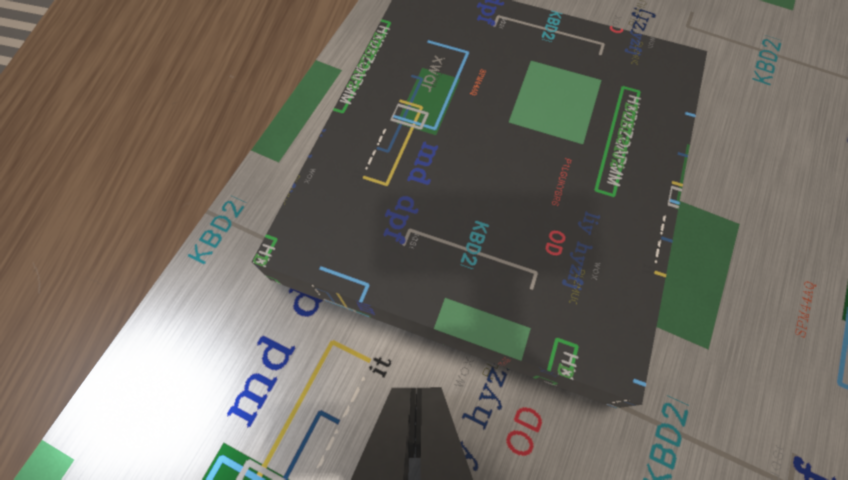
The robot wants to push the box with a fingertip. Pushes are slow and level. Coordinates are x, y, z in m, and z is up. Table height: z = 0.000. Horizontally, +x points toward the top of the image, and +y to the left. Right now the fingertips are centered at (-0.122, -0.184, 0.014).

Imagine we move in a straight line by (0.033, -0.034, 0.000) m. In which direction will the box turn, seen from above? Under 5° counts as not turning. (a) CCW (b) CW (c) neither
a

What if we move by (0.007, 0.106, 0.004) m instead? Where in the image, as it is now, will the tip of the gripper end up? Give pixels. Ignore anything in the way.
(95, 370)

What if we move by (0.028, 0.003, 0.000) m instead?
(409, 309)
